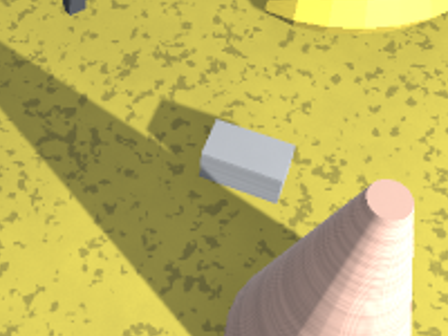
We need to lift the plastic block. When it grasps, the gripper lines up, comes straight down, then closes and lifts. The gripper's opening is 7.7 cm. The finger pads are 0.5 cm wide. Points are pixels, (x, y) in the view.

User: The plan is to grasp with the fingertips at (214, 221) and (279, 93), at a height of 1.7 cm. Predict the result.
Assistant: It's held firmly, and lifts cleanly.
